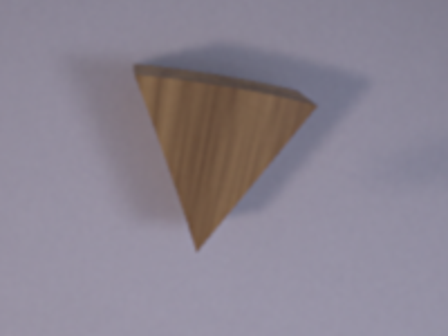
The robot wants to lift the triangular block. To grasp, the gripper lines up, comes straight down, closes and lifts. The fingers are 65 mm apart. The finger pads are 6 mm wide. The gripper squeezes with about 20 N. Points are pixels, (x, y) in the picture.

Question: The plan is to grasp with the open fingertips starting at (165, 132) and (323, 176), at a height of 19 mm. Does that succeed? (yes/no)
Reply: no
